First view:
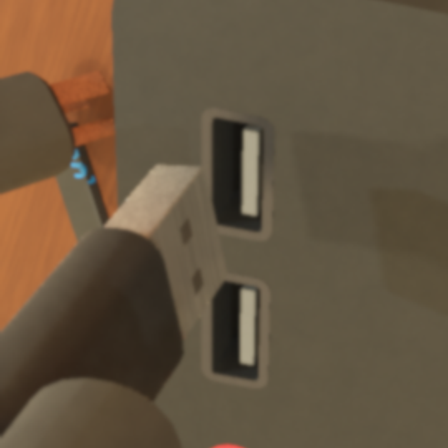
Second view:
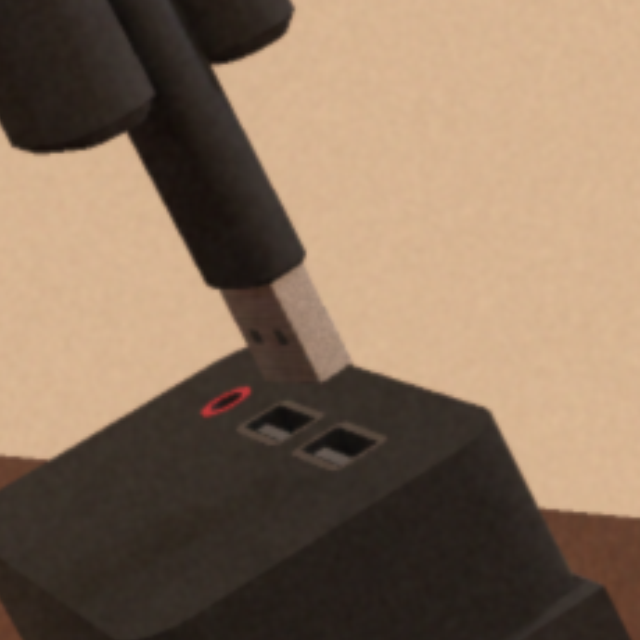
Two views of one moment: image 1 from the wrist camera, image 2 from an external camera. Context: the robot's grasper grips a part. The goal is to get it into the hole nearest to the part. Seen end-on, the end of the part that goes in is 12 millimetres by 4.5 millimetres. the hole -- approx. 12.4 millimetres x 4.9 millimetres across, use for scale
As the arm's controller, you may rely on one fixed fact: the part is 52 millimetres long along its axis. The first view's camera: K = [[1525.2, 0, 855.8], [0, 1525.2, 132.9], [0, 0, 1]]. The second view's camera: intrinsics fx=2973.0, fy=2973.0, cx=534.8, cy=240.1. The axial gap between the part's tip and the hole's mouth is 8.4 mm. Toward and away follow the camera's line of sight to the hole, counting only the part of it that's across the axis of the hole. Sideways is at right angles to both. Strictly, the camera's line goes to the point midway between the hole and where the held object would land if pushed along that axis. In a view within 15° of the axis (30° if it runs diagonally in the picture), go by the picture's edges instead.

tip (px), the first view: (193, 220)
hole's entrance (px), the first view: (237, 175)
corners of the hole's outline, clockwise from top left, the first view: (212, 116), (264, 126), (261, 233), (211, 223)
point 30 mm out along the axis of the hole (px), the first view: (91, 371)
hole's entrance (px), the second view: (338, 446)
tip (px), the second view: (309, 373)
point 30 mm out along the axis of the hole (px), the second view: (208, 194)
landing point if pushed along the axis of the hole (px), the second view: (345, 442)
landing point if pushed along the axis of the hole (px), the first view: (229, 173)
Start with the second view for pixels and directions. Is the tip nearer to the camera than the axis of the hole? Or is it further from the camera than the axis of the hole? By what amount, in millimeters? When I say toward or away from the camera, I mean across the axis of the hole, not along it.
0.1 mm further
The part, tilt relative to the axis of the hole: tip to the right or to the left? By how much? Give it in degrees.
0°
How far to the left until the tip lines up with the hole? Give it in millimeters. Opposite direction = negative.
0.8
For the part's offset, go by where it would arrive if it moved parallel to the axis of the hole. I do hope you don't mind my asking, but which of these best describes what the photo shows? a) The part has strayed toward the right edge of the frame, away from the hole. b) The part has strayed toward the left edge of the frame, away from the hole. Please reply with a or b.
a
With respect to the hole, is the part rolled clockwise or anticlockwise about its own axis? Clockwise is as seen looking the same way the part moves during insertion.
anticlockwise
